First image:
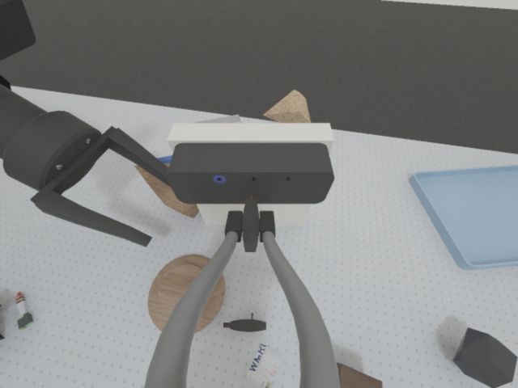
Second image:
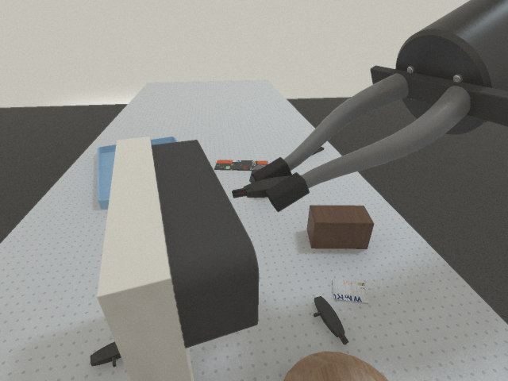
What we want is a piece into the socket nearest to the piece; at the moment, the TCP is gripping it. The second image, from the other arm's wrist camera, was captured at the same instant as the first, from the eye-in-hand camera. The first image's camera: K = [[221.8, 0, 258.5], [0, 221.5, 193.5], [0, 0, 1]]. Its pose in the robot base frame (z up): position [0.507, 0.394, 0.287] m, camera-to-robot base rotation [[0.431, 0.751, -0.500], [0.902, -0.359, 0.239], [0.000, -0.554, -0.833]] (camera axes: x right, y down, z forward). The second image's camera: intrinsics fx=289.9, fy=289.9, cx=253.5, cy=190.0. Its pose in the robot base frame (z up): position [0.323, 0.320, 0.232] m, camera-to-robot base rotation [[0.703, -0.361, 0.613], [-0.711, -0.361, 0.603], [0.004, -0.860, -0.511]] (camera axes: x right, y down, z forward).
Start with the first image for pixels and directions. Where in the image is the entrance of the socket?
(253, 179)
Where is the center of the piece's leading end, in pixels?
(251, 192)
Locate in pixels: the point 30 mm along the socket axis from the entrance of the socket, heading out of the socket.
(253, 212)
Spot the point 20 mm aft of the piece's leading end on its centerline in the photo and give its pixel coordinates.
(251, 215)
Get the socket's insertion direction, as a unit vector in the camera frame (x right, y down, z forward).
[0.00, -0.83, 0.55]
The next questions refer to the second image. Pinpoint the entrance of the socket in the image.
(216, 187)
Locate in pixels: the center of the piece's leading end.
(233, 194)
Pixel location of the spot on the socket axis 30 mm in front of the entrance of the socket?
(265, 179)
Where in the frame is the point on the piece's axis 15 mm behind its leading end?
(257, 189)
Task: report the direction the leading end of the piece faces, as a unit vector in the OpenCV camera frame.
[-0.94, 0.17, -0.29]
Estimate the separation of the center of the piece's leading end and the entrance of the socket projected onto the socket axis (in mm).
9
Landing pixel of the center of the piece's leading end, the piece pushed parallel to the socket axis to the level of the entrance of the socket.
(217, 196)
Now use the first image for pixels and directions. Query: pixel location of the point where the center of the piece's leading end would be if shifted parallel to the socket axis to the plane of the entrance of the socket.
(251, 183)
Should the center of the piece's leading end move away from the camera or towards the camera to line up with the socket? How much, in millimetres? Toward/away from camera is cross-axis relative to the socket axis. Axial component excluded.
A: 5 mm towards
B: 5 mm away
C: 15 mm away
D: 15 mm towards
A
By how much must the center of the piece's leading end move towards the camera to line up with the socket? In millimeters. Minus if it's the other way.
5
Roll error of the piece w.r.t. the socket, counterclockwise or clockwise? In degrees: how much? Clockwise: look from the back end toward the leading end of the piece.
Hard to tell from this view: somewhere between 9° clockwise and 29° counterclockwise. I'd look again from closer, or from another side.
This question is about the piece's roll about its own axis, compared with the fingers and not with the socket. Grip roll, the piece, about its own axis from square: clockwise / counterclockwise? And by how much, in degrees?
Hard to tell from this view: somewhere between 16° clockwise and 23° counterclockwise. I'd look again from closer, or from another side.
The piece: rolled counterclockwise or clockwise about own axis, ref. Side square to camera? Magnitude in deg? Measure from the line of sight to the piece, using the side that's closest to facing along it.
Can't tell exactly from this view: probably between 10° clockwise and 52° counterclockwise. I'd look again from closer, or from another side.
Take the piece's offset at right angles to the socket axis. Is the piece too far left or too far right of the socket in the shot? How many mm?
Left, 2 mm
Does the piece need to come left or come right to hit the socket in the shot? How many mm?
Right, 2 mm
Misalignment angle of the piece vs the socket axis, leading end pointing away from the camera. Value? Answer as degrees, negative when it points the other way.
0
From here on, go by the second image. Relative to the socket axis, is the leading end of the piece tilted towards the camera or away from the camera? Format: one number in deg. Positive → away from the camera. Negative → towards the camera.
0
